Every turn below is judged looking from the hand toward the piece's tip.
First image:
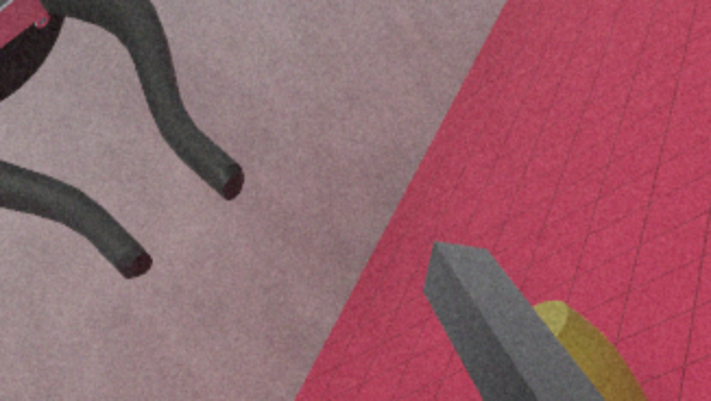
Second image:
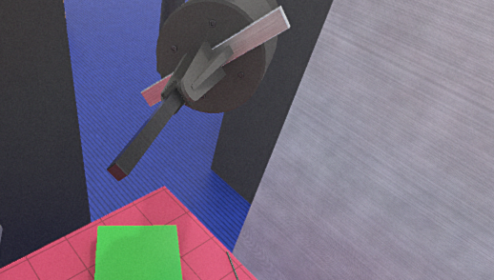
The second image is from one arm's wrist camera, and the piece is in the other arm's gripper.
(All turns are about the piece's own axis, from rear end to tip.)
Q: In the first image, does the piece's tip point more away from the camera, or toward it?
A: Away
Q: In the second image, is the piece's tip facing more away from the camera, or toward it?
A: Toward
